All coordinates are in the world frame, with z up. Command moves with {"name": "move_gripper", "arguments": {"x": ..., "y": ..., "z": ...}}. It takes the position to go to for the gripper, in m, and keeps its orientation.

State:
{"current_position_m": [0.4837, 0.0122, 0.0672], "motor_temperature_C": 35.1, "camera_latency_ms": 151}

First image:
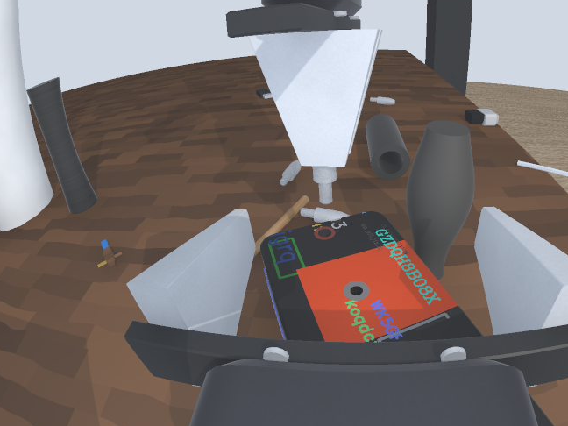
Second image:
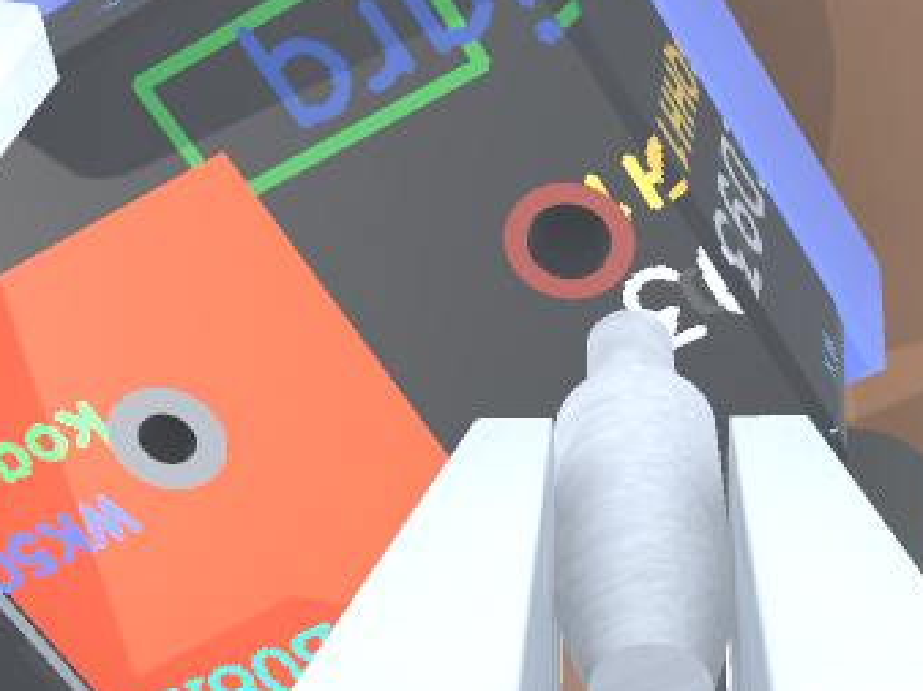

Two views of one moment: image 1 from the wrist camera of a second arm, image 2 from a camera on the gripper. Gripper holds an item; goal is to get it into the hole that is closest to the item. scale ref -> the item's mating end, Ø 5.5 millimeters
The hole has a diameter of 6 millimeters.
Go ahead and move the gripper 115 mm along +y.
{"name": "move_gripper", "arguments": {"x": 0.4837, "y": 0.1272, "z": 0.0672}}
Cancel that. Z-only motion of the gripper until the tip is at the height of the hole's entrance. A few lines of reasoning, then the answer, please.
Now at [0.4837, 0.0122, 0.0672]
Move by [0.0000, 0.0000, -0.0125]
x: 0.4837 + 0.0000 = 0.4837
y: 0.0122 + 0.0000 = 0.0122
z: 0.0672 - 0.0125 = 0.0547
=> {"name": "move_gripper", "arguments": {"x": 0.4837, "y": 0.0122, "z": 0.0547}}
